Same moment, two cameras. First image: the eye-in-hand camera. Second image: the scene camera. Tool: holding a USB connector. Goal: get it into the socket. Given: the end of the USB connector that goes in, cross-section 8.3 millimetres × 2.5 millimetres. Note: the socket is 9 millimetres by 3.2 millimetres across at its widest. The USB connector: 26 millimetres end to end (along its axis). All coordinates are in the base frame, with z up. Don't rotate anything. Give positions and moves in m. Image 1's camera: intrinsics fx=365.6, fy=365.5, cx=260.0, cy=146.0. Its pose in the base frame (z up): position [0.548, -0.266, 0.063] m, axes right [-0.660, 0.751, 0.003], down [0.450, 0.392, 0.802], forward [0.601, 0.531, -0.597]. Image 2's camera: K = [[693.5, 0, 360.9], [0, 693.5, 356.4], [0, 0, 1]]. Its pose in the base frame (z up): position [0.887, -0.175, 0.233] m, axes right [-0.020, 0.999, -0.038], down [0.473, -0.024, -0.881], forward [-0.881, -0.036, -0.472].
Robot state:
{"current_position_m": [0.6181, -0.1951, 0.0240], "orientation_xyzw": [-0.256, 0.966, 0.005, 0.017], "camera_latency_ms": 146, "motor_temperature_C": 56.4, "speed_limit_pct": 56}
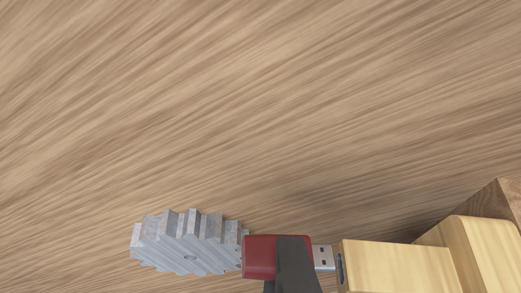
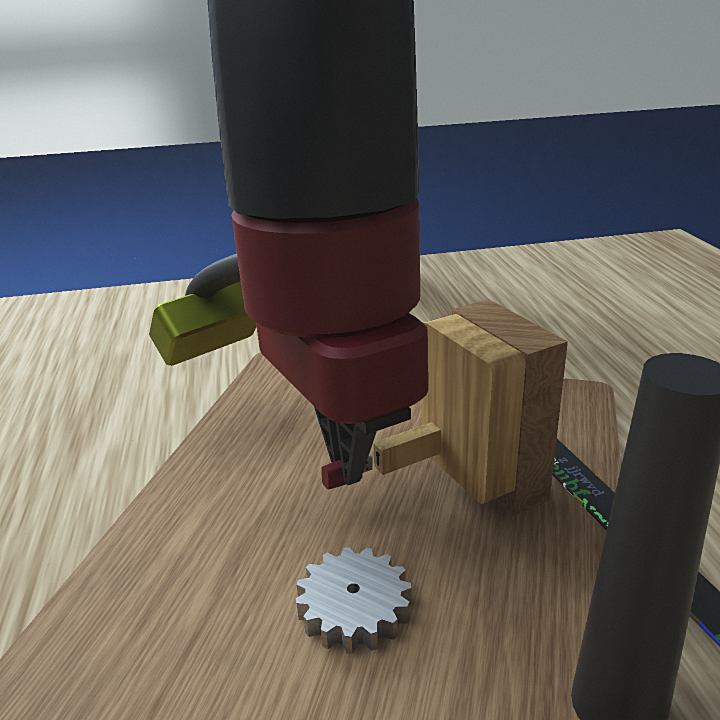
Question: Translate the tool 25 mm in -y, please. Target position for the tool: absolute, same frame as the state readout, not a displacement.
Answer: [0.6181, -0.2201, 0.0240]
